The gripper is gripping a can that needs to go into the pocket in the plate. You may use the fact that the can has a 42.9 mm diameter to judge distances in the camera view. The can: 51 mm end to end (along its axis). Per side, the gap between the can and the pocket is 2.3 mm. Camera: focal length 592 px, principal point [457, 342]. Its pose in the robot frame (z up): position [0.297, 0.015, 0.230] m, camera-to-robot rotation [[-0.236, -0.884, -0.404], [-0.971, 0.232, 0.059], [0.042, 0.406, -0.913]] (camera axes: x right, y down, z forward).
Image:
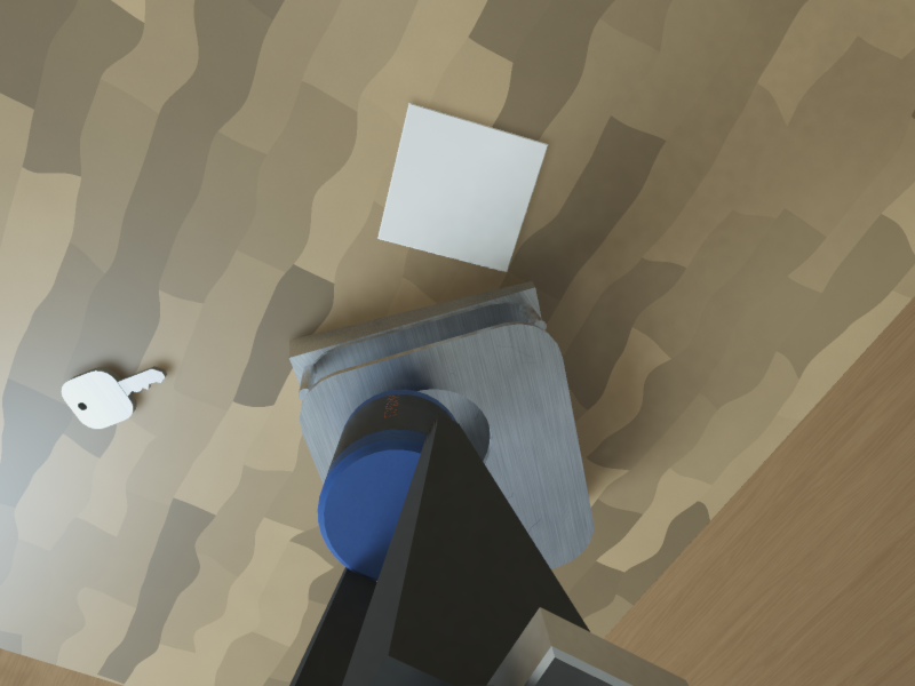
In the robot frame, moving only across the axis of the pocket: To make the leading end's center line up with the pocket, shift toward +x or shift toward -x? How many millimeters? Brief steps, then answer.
Move to the right ≈ 9.9 mm, along [-0.12, -0.99, -0.11]
Move away from the viewer ≈ 8.4 mm, along [-0.99, 0.12, 0.01]
x: 9.9 × -0.12 + 8.4 × -0.99 = -9.5 mm
=> -x, 9.5 mm
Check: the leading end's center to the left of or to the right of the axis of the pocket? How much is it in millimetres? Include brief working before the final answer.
Leading end at [402, 445], pocket at [429, 445]
Gap along the axis ≈ 10.0 mm
Pushed straight in, it lands at [400, 431]
Its miss has a component of 26.7 px to the left
Scale that way ≈ 2.69 px/mm
Offset = 26.7 / 2.69 = 9.9 mm
=> left, 9.9 mm
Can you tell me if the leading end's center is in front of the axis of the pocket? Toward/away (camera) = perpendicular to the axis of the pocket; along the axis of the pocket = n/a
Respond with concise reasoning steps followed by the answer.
Leading end at [402, 445], pocket at [429, 445]
Gap along the axis ≈ 10.0 mm
Pushed straight in, it lands at [400, 431]
Its miss has a component of 19.4 px toward the viewer
Scale that way ≈ 2.3 px/mm
Offset = 19.4 / 2.3 = 8.4 mm
=> yes
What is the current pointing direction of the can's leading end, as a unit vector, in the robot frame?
[-0.19, 0.07, -0.98]
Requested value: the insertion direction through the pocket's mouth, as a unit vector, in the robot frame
[0.00, 0.12, -0.99]
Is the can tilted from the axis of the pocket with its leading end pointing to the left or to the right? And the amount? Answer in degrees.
right, 4°
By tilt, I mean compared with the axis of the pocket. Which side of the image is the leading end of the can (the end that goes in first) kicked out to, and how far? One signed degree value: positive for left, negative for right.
-4°
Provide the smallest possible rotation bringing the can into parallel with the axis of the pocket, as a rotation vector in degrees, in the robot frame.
[3, -11, -1]
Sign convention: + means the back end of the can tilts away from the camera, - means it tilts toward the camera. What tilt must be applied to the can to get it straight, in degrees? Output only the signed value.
+11
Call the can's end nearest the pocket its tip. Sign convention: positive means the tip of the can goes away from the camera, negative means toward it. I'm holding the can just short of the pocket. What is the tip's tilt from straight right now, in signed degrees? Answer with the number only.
11
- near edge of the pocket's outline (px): [421, 390]
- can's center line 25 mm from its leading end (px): [399, 476]
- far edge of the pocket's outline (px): [437, 496]
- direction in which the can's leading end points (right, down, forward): [-0.06, -0.21, 0.98]
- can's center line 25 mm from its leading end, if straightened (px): [407, 488]
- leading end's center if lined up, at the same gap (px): [432, 460]
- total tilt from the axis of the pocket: 11°
